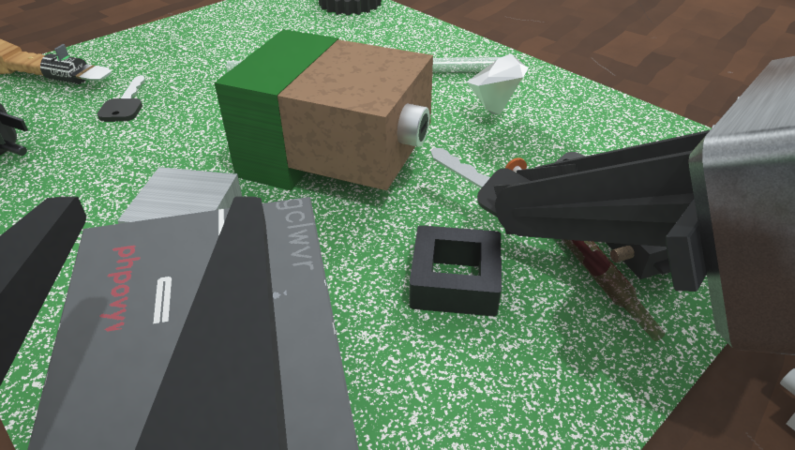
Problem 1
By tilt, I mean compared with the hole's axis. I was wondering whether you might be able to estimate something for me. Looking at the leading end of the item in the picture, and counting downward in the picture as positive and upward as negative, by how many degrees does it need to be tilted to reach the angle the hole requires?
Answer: +17°
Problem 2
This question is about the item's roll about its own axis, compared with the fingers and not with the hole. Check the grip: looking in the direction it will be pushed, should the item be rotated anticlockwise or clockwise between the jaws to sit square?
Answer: It should be rotated clockwise between the jaws.
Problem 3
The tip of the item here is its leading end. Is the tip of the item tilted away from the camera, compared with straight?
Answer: Yes
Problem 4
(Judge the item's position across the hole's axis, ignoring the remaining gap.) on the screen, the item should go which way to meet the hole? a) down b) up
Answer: b
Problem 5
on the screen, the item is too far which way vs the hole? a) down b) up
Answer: a
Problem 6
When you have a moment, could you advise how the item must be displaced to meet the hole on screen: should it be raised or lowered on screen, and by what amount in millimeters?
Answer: Raised, 8.9 mm
